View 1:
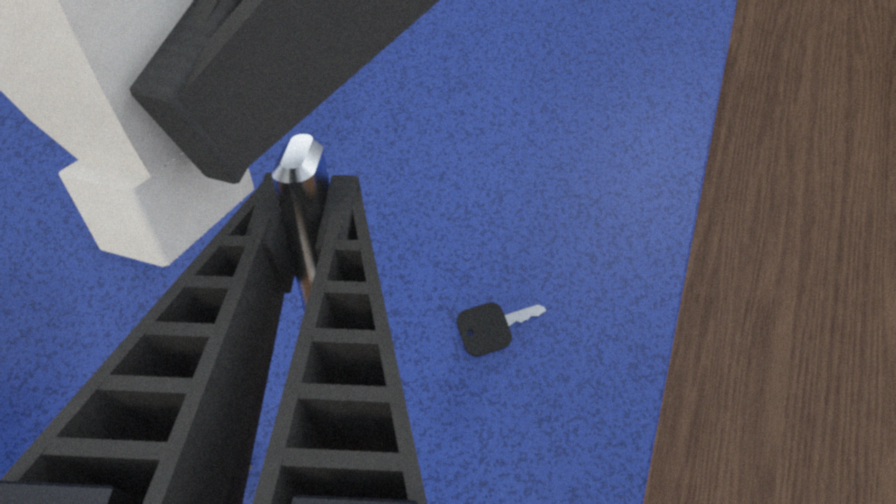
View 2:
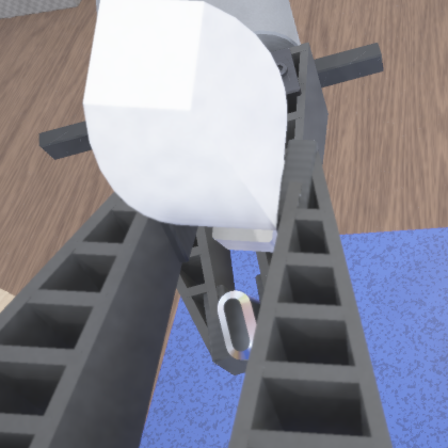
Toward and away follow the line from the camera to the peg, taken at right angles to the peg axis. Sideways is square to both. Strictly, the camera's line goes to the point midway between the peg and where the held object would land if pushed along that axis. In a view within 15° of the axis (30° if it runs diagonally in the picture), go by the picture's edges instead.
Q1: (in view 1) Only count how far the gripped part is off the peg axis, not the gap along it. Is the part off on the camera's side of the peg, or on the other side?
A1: the camera's side

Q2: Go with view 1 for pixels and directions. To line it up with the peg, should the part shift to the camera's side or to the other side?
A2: the other side

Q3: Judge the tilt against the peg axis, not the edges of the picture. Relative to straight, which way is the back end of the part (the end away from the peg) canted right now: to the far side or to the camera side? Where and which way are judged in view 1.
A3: Far side

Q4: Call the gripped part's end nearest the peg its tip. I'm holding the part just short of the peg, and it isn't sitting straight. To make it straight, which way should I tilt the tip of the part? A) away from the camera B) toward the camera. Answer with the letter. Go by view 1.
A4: A

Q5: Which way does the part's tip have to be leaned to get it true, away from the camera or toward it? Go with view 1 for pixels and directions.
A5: Away

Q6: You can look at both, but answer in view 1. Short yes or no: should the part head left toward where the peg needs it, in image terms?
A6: No

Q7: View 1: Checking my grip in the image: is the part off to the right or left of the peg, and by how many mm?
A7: Left, 22.1 mm

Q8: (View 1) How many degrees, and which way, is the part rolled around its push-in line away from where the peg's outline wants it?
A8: 20° clockwise.

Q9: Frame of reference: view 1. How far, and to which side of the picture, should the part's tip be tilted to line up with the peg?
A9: 2° to the left

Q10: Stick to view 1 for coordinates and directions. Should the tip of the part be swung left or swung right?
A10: It should be swung left.
